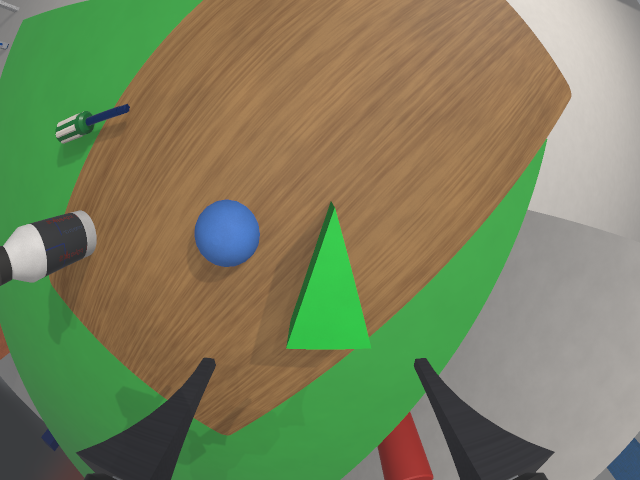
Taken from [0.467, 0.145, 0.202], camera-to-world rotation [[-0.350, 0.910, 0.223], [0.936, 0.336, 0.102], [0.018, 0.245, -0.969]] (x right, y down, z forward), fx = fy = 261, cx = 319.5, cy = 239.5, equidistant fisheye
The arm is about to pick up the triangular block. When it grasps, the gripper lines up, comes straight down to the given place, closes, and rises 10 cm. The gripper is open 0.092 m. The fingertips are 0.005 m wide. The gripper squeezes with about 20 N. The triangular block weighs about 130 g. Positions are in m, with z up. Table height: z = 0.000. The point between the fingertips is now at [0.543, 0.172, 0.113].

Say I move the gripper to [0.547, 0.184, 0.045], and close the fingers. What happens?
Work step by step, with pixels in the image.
Open fingertips: [262, 308] and [394, 307]
Their height above the table: 0.045 m
Way in: clear.
Between the pads: nothing. They close 0.004 m short of it.
Answer: The fingers miss it, and close on air.

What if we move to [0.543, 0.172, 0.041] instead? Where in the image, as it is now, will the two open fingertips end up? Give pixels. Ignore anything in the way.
[248, 295] and [380, 295]

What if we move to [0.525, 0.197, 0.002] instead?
[294, 265] and [404, 265]
